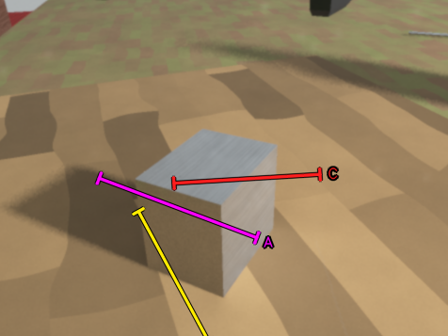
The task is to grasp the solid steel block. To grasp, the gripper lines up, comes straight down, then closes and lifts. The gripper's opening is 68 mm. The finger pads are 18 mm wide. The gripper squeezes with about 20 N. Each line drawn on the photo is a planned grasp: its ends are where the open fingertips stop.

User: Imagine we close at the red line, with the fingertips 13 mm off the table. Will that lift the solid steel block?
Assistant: No
